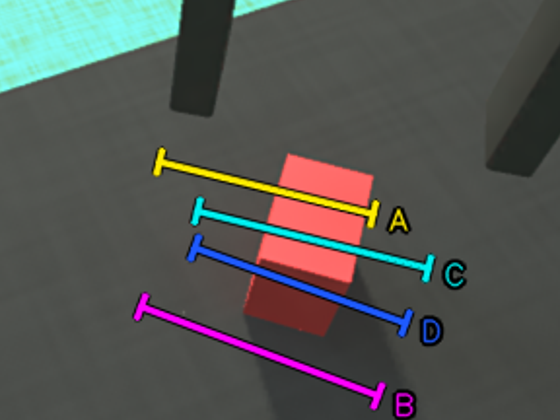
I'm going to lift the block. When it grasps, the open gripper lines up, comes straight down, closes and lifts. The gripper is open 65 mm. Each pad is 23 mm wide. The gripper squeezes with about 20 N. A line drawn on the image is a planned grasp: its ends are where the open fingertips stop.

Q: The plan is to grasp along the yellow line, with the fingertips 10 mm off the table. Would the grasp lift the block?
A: Yes
